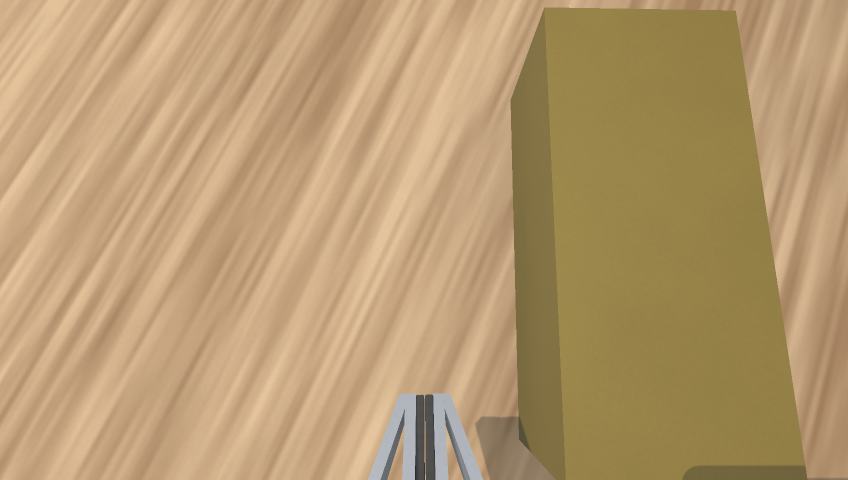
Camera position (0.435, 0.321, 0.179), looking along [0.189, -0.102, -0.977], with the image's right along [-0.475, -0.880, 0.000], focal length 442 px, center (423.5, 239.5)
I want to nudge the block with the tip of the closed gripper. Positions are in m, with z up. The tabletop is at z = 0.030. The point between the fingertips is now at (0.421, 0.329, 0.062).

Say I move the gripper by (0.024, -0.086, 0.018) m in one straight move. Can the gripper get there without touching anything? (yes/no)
no

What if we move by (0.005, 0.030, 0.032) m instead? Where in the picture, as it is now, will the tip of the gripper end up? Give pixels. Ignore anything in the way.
(262, 479)
